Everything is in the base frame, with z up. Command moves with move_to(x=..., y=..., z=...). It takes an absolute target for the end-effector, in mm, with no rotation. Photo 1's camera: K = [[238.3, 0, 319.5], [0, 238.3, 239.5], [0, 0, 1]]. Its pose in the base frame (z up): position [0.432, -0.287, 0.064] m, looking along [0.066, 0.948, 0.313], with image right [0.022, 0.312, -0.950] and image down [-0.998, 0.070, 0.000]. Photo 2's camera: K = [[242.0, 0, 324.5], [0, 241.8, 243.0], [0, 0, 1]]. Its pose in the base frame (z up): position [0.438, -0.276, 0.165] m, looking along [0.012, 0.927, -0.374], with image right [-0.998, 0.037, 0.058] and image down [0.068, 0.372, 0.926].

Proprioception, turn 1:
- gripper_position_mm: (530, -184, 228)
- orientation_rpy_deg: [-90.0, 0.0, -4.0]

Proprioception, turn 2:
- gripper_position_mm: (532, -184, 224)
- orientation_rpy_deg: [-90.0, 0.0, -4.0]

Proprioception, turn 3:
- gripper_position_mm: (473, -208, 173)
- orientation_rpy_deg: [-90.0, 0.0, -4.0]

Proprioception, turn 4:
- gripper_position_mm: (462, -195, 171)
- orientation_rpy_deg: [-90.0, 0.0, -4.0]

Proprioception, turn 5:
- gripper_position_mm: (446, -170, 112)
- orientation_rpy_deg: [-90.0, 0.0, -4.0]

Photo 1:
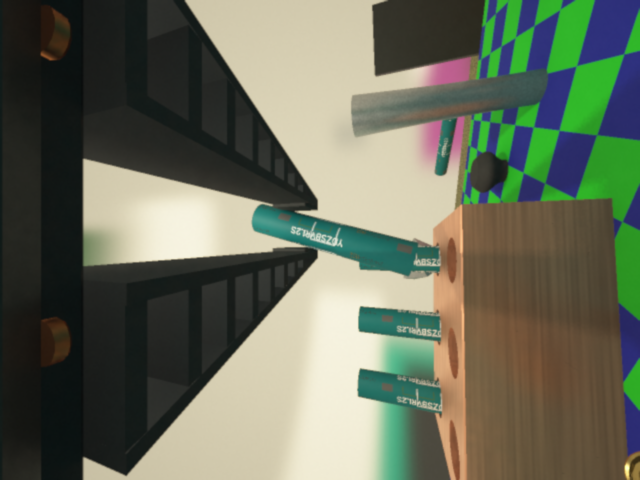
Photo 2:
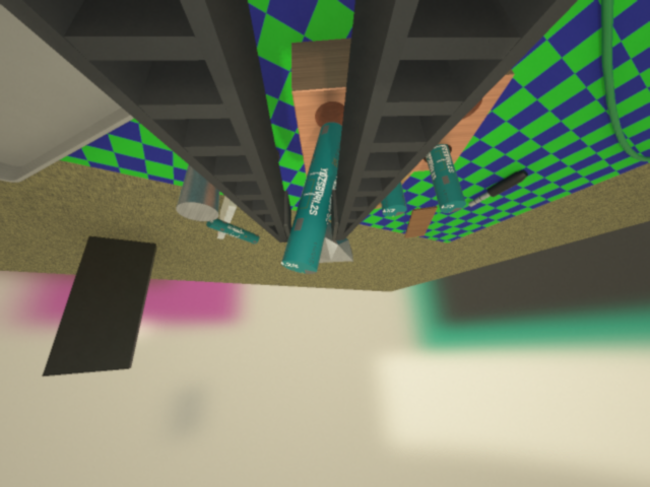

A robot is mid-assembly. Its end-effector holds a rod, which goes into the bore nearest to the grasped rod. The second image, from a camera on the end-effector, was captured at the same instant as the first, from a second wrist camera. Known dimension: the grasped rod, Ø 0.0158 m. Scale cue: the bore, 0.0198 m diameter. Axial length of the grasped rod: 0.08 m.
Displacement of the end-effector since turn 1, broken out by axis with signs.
(-84, 14, -116)
